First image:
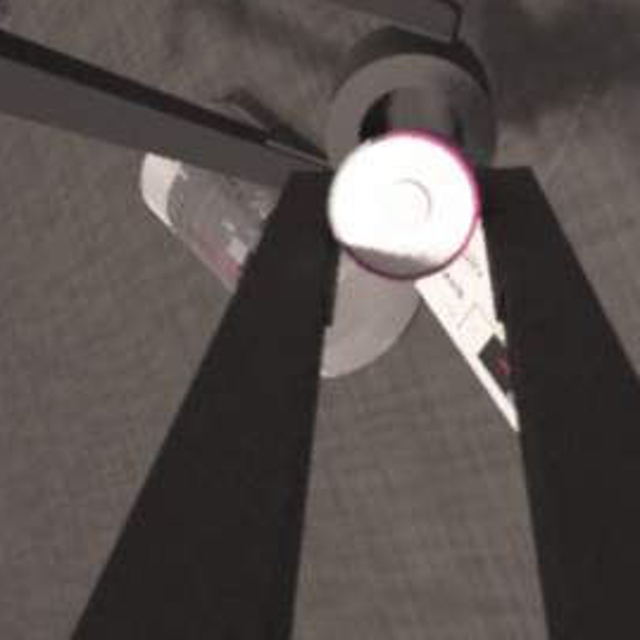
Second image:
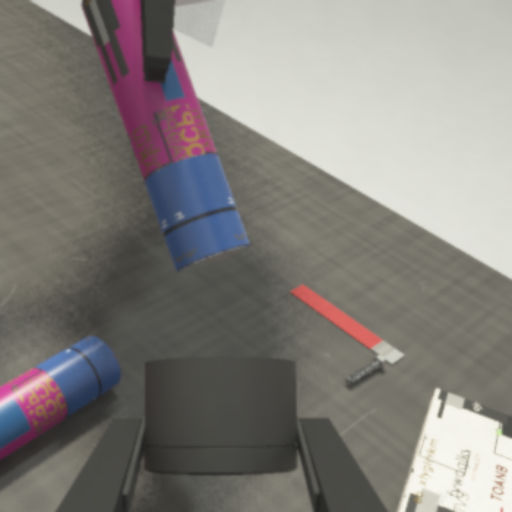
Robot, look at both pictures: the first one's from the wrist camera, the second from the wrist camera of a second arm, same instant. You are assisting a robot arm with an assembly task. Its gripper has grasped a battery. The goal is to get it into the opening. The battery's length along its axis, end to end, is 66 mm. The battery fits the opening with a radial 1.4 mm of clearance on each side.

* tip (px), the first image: [424, 180]
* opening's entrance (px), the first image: [411, 136]
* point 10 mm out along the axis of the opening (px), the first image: [411, 155]
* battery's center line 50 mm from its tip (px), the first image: [410, 198]
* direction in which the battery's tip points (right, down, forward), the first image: [0.01, 0.05, 1.00]
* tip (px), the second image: [213, 259]
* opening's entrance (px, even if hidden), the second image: [220, 363]
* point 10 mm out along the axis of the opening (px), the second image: [220, 320]
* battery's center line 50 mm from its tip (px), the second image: [140, 55]
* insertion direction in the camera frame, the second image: [0.00, 0.99, -0.10]
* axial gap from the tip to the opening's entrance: 25 mm
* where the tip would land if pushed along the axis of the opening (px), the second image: [213, 364]
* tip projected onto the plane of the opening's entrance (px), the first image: [421, 131]
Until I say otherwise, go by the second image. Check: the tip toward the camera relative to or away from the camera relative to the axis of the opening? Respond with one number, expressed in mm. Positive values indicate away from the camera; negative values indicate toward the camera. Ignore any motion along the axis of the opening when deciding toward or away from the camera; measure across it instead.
2
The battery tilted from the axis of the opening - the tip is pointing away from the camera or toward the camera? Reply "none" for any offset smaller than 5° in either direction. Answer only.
away
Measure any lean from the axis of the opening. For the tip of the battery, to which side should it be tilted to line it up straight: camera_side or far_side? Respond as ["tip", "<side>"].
["tip", "camera_side"]
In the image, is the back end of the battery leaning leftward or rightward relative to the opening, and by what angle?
Leftward, 20°
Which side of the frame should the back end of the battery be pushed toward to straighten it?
Right
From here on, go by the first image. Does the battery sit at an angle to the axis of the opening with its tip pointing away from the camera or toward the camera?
away
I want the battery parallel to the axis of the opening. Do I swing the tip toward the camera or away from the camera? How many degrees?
toward, 21°
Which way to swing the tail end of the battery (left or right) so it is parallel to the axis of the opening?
right
